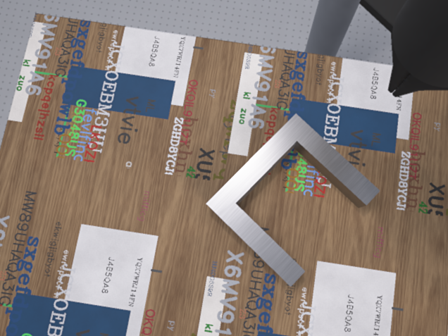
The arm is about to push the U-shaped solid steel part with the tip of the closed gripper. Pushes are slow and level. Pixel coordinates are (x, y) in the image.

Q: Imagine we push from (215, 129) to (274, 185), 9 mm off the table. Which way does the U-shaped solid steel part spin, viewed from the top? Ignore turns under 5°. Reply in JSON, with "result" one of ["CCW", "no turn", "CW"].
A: {"result": "no turn"}
